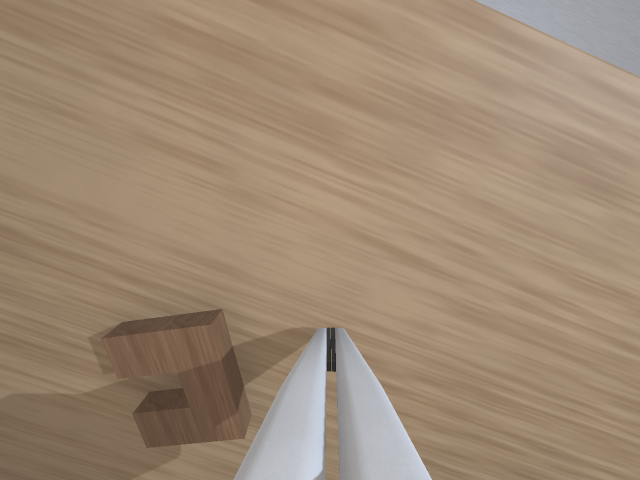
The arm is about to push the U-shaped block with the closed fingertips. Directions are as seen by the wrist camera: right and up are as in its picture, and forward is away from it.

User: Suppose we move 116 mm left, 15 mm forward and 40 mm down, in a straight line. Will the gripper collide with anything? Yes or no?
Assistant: Yes
